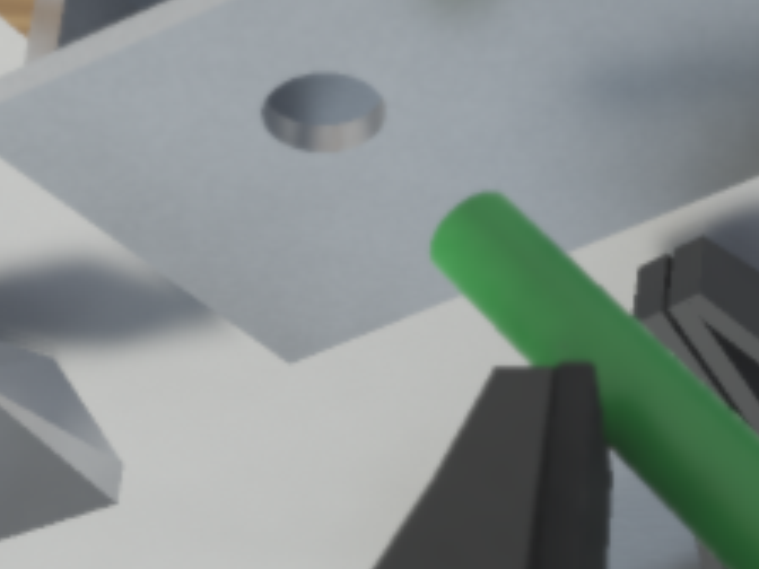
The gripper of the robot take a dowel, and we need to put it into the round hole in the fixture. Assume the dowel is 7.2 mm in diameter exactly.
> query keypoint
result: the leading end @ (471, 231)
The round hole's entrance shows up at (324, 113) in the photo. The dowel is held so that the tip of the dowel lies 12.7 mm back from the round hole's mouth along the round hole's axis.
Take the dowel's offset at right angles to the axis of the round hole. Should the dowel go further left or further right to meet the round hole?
left
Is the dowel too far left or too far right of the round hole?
right
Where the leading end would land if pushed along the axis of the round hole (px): (458, 103)
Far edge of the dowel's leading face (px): (475, 264)
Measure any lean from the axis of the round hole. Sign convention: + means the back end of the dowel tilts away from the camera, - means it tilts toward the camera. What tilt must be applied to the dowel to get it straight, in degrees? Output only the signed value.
+9
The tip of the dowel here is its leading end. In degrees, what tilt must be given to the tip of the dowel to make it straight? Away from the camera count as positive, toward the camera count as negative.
-9°
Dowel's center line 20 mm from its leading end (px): (644, 404)
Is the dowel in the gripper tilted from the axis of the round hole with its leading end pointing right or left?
Left
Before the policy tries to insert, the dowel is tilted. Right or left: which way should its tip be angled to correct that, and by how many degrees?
Right, 29 degrees
